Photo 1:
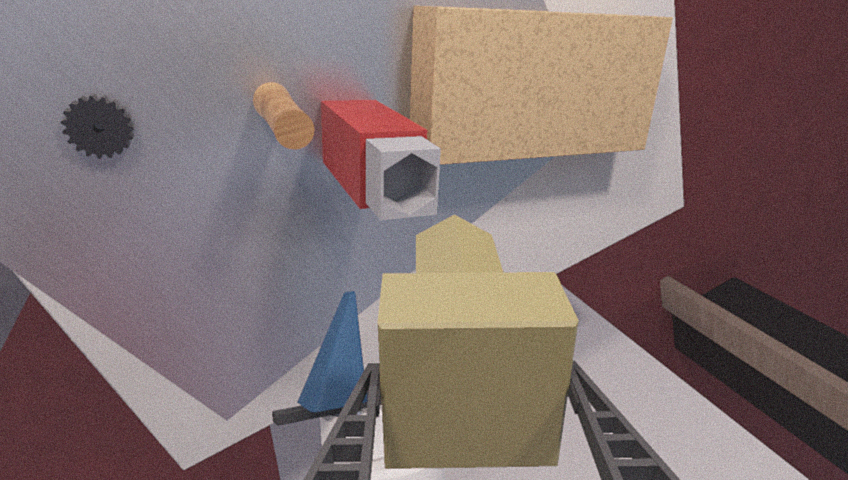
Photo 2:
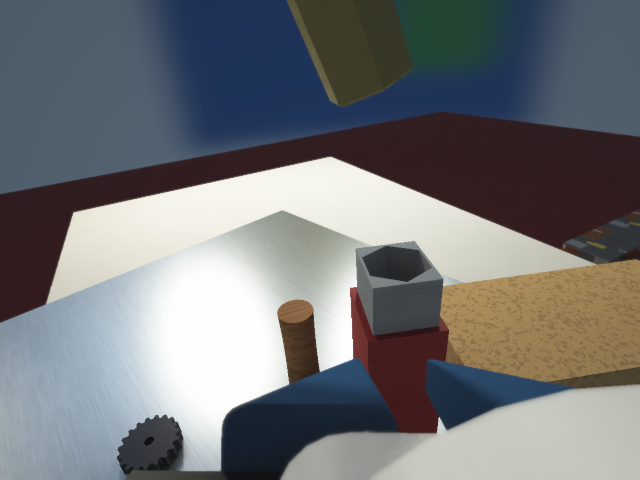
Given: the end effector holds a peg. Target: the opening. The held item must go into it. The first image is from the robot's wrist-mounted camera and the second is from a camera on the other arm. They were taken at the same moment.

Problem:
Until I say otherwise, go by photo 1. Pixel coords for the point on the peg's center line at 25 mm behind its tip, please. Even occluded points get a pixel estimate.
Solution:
(457, 285)

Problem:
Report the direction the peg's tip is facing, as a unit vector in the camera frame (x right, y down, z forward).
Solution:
[-0.02, -0.43, 0.90]

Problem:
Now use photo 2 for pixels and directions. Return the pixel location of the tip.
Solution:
(370, 87)

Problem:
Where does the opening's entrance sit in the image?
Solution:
(395, 262)

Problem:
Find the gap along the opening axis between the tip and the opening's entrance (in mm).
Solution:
80.4

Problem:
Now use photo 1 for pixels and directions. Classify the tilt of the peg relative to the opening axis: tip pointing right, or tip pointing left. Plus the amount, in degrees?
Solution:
21.0° right

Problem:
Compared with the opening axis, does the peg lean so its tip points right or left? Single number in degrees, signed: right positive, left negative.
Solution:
21.0

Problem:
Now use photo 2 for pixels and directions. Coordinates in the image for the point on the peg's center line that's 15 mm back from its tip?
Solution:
(355, 47)

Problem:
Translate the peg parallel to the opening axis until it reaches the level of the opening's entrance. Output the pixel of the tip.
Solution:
(372, 267)

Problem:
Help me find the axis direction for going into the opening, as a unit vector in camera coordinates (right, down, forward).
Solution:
[0.08, 0.88, 0.47]

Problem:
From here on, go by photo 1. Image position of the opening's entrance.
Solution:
(410, 184)

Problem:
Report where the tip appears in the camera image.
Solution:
(453, 253)

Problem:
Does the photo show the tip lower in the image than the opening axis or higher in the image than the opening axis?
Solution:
Lower

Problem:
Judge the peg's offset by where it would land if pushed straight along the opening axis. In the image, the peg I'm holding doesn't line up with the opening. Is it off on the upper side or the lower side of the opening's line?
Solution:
lower

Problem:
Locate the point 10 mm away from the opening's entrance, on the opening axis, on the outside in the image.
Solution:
(417, 190)

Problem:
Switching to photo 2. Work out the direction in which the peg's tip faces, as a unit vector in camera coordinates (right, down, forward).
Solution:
[0.43, 0.77, 0.48]

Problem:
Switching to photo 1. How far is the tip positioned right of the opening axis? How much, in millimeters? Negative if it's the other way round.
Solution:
-12.3

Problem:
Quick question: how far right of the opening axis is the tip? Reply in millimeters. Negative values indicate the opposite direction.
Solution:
-12.3

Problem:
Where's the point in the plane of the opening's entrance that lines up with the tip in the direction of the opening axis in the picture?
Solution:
(388, 189)

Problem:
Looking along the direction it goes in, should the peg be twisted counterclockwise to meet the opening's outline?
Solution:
No.

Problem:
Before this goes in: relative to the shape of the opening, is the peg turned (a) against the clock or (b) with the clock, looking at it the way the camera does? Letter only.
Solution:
a

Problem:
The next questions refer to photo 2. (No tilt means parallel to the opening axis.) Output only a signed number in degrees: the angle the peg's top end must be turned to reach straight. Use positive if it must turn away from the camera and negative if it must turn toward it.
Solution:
7.3

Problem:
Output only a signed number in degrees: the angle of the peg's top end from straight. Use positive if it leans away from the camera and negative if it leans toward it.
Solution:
-7.3

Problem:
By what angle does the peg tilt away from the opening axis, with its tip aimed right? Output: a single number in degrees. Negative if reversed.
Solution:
19.8

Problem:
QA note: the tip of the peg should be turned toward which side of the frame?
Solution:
Left
